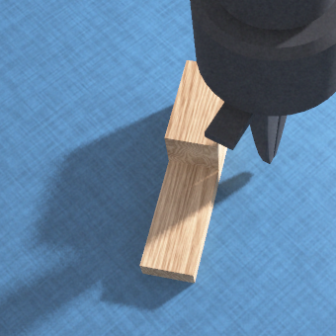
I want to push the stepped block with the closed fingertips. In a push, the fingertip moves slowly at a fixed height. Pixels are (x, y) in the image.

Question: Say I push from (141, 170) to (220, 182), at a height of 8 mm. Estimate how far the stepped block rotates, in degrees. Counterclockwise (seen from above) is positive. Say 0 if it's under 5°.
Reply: 42
